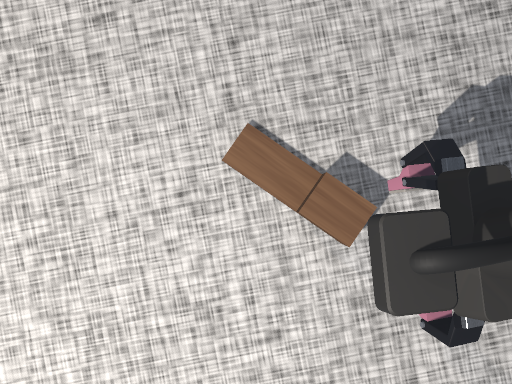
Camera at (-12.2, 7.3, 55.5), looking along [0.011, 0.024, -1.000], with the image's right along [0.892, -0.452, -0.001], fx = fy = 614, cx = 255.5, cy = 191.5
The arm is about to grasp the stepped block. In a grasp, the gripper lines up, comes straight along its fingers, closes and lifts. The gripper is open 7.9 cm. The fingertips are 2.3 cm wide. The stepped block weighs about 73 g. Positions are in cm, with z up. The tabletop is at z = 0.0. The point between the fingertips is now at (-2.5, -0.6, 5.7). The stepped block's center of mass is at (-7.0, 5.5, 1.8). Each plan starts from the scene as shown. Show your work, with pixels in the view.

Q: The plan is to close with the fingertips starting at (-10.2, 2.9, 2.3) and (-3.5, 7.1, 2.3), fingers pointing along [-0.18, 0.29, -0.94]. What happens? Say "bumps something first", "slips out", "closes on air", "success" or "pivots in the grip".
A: Open fingertips: (299, 242) and (346, 164)
Their height above the table: 2.3 cm
Way in: clear.
The fingers overlap it by 2.7 cm from their tips.
Width at the pads: 4.1 cm
Once gripped, the pads press on it head-on.
Weight: about 73 g
Center of mass: (318, 198)
The pads can hold that.
Answer: success

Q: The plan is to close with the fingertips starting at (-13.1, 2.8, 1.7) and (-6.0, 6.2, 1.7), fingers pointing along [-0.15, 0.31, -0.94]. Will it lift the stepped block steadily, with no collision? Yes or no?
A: Open fingertips: (270, 258) and (325, 187)
Their height above the table: 1.7 cm
Way in: a finger hits the stepped block at (356, 192).
Answer: No

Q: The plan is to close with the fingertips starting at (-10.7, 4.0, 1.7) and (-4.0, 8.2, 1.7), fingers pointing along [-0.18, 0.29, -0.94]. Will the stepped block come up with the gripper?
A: Open fingertips: (289, 233) and (335, 156)
Their height above the table: 1.7 cm
Way in: clear.
The fingers overlap it by 3.3 cm from their tips.
Width at the pads: 4.1 cm
Once gripped, the pads press on it head-on.
Weight: about 73 g
Center of mass: (318, 198)
The pads can hold that.
Answer: Yes.

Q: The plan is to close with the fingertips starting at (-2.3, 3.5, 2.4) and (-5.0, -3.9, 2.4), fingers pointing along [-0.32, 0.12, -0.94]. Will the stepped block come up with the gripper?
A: Open fingertips: (378, 194) and (389, 285)
Their height above the table: 2.4 cm
Way in: clear.
The fingers overlap it by 1.2 cm from their tips.
They only catch its edge, so the first finger pushes it aside.
Answer: No.
